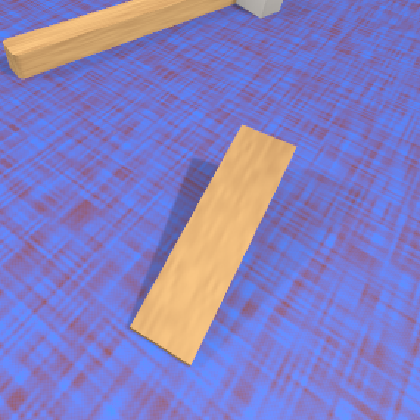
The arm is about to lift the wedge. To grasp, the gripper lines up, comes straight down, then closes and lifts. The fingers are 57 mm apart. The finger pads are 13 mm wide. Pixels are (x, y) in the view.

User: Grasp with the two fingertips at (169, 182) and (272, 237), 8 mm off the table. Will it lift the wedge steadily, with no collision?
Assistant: Yes.
